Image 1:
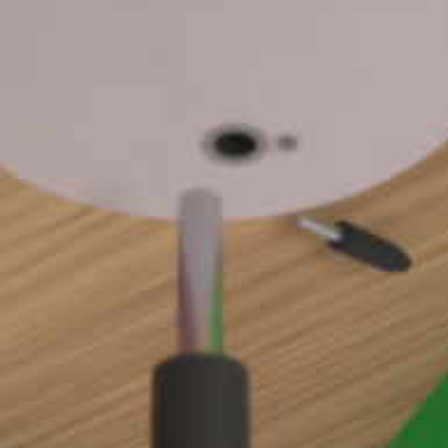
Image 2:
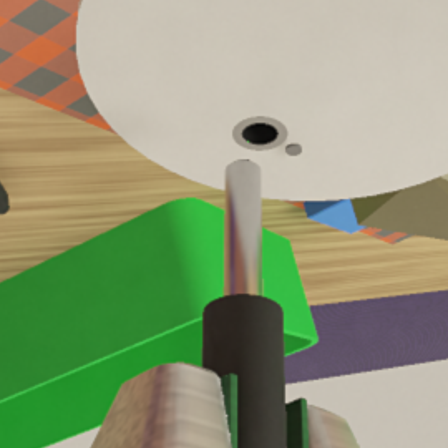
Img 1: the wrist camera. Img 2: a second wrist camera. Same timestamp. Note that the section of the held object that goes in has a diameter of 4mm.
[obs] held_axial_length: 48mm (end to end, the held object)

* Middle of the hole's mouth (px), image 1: [235, 144]
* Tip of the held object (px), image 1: [200, 196]
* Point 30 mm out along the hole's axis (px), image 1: [240, 438]
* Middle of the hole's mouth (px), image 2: [260, 133]
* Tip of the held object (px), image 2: [243, 166]
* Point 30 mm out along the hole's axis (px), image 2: [262, 373]
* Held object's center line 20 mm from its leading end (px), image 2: [243, 330]
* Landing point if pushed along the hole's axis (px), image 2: [243, 119]
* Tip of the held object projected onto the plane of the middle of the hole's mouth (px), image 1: [200, 139]

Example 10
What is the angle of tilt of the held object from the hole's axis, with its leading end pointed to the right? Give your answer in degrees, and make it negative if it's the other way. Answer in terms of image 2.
0.0

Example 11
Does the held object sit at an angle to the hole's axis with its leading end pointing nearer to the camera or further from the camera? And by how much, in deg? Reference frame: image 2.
0.0°

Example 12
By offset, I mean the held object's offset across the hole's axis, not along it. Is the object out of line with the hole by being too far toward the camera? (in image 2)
Yes
